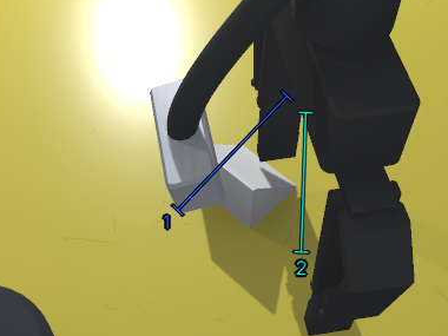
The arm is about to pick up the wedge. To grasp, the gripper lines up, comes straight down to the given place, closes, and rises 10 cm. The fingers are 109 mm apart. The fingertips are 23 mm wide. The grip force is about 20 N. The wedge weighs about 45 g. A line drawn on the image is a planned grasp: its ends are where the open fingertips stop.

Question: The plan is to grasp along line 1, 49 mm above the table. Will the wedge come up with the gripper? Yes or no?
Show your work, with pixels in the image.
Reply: Open fingertips: [177, 210] and [287, 96]
Way in: clear.
Between the pads: nothing. They close 6 mm short of it.
Answer: No
